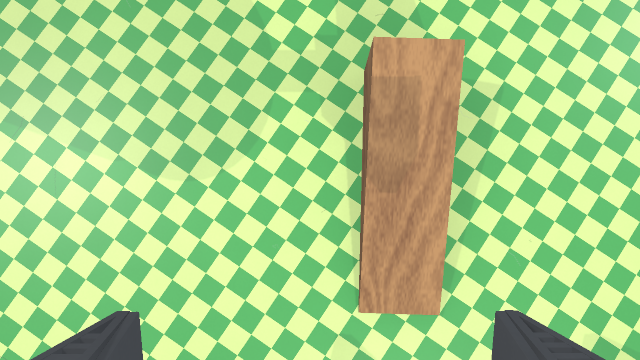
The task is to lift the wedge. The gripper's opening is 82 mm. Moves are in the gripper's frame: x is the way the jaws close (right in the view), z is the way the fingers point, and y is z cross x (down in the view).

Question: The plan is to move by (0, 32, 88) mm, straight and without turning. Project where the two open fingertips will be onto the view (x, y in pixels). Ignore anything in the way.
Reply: (216, 296) and (418, 296)

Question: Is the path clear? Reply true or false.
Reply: false

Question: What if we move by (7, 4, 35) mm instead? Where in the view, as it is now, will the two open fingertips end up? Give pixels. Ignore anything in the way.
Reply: (203, 290) and (477, 289)

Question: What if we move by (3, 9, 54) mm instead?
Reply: (204, 277) and (448, 276)

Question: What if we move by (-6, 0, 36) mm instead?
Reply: (159, 275) and (432, 275)

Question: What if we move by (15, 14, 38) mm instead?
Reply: (234, 316) and (500, 315)
